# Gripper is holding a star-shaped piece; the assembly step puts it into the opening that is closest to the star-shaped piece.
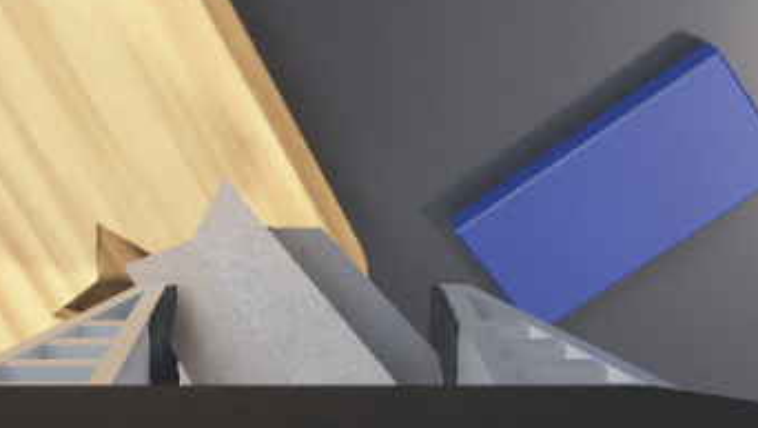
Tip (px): (226, 275)
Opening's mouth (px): (147, 303)
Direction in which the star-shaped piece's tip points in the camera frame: [-0.40, -0.45, 0.80]
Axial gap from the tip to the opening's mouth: 17.3 mm
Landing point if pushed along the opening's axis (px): (234, 229)
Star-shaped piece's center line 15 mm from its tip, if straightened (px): (218, 321)
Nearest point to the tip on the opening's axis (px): (131, 353)

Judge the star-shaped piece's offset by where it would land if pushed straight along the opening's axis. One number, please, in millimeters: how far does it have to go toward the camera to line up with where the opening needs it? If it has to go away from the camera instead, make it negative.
-17.2 mm

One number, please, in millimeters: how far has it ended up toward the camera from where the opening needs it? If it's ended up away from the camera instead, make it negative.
+17.2 mm

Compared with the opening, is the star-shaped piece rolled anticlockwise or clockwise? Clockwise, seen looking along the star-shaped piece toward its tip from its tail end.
Clockwise

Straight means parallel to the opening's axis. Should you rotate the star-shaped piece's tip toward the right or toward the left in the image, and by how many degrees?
Toward the right, 25°

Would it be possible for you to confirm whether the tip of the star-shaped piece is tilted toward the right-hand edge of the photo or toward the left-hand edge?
It is tilted toward the left-hand edge.

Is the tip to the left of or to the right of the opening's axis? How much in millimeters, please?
11.3 mm right

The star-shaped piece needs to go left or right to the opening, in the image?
Left
